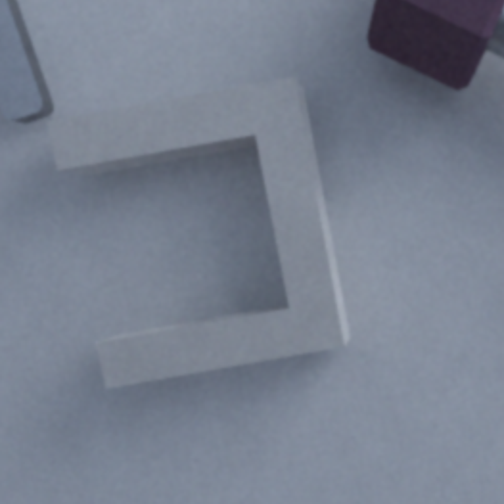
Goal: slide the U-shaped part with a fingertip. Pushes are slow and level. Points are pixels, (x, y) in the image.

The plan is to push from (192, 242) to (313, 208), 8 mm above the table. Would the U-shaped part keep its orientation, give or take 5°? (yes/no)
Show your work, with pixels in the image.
In the image, it goes mostly right.
The center of mass is at (231, 231).
The push's line passes through the center of mass.
Pushing right, through the center of mass, slides it with almost no turn.
Answer: yes
